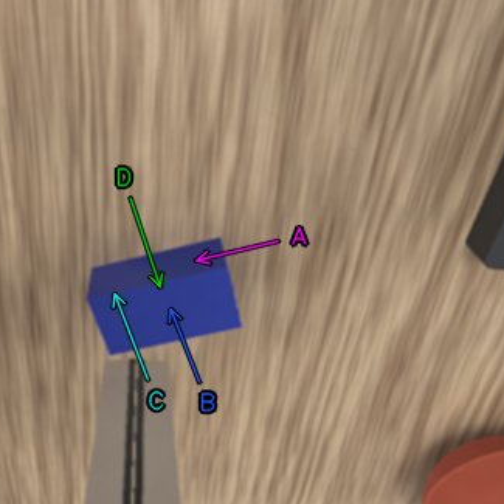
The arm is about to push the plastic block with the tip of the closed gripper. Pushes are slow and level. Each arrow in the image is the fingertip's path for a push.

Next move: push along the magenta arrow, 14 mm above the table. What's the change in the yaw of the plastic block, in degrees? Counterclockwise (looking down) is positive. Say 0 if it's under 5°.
12
